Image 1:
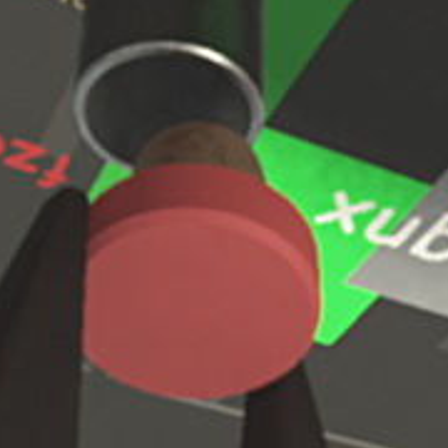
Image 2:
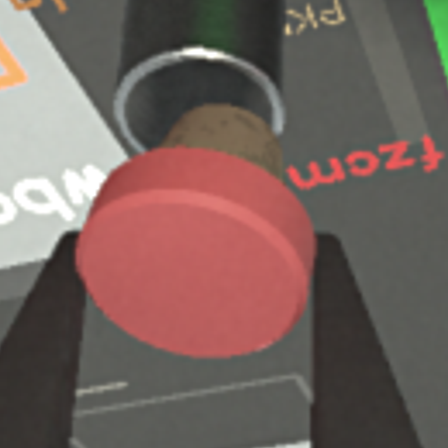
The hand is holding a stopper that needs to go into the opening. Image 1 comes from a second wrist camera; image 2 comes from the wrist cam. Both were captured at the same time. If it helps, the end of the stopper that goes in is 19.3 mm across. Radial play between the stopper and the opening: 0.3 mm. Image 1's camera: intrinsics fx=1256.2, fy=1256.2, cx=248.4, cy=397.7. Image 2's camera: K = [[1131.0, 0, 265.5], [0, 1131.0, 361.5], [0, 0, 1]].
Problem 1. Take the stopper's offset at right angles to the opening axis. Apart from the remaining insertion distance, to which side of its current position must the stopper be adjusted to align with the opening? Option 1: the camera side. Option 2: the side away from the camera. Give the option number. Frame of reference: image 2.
2
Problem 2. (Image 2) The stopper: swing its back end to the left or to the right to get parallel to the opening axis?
right
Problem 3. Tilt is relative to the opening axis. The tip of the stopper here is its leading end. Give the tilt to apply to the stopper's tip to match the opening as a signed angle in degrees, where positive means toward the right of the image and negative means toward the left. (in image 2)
-9°
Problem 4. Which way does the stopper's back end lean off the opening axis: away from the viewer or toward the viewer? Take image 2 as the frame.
toward
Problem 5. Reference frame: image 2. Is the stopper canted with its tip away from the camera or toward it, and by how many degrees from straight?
Tip away from the camera, 8°
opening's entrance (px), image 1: (168, 117)
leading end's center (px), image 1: (199, 175)
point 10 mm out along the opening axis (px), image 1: (164, 182)
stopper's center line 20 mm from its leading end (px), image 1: (193, 291)
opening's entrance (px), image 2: (199, 117)
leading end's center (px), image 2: (225, 151)
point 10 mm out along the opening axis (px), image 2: (196, 174)
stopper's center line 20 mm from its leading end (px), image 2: (195, 261)
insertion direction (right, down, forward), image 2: [0.01, -0.85, 0.53]
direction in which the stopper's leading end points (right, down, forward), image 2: [0.15, -0.76, 0.63]
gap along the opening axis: 7.6 mm
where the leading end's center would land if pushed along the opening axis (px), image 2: (227, 108)
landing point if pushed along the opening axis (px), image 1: (201, 126)
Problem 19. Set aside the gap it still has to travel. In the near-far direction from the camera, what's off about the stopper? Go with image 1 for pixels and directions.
It's too far from the camera.
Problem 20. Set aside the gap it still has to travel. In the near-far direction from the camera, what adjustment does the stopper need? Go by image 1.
Move it nearer the camera.
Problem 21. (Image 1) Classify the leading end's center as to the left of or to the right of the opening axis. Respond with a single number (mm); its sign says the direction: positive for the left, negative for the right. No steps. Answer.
-4.0
